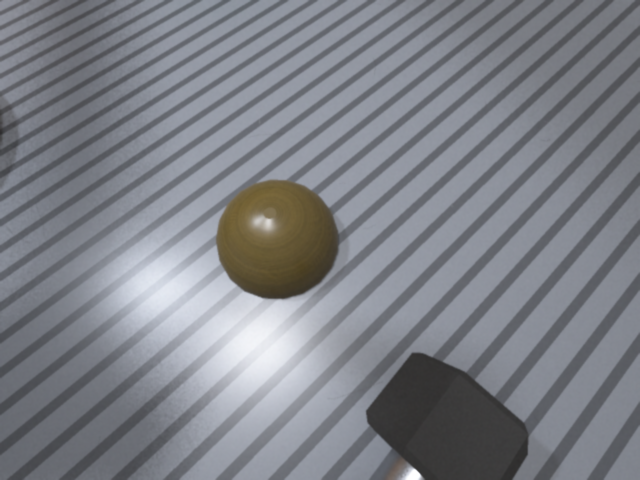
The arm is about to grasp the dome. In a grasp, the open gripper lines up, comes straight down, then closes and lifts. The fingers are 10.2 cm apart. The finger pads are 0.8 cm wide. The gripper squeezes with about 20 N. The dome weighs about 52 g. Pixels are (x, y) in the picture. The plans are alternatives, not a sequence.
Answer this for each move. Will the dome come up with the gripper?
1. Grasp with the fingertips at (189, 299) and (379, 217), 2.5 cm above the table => No.
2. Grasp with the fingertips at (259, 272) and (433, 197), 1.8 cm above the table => No.
